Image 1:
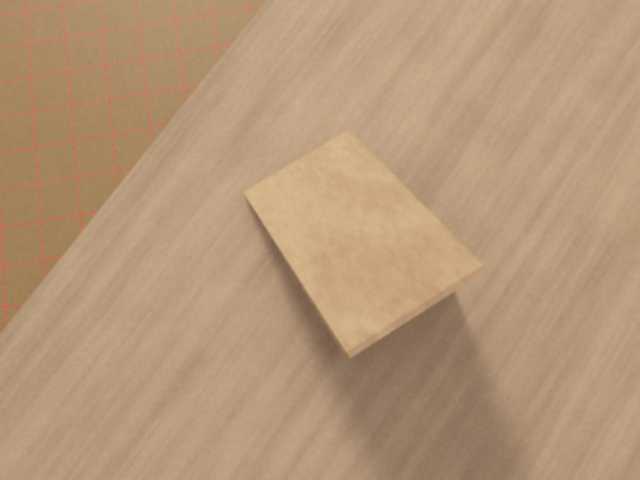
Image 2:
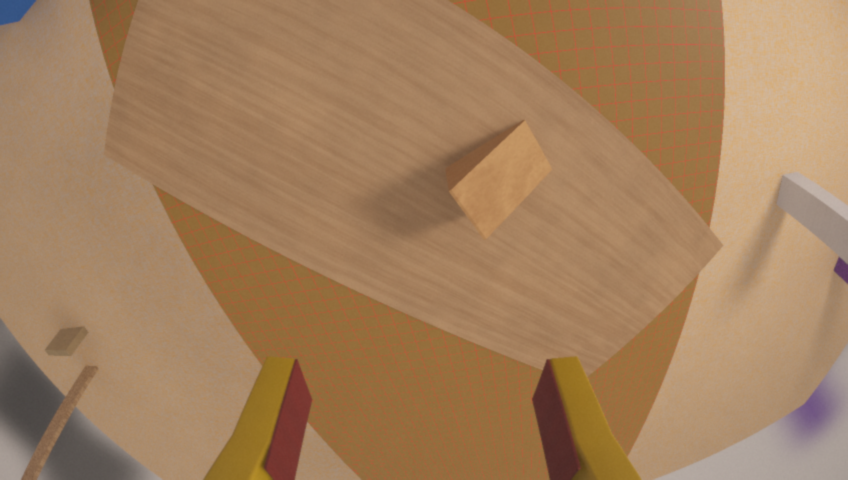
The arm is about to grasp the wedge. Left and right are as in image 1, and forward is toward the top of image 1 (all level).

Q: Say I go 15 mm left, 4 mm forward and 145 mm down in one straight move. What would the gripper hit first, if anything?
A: Nothing
